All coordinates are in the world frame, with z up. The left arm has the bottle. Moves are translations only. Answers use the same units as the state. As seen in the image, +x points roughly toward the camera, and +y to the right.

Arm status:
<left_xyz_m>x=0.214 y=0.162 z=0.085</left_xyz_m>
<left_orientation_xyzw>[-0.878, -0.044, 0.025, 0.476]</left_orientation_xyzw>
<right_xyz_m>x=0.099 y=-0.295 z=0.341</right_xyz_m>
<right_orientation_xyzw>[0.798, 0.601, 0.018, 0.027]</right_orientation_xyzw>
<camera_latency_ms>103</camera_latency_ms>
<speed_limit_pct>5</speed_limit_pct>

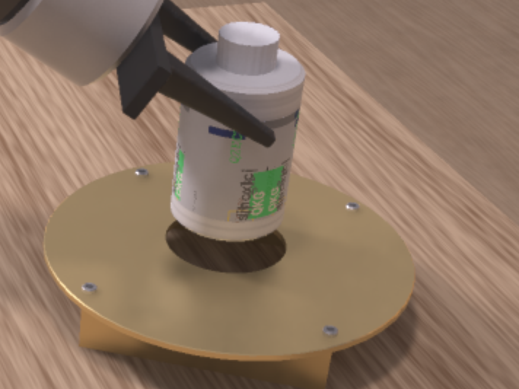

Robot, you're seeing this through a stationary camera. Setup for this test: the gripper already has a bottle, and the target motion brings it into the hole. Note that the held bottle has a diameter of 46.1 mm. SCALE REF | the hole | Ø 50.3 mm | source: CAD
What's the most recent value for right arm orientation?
[0.798, 0.601, 0.018, 0.027]
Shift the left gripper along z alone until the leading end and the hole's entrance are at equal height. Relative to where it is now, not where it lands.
x=0.000 y=0.000 z=-0.013
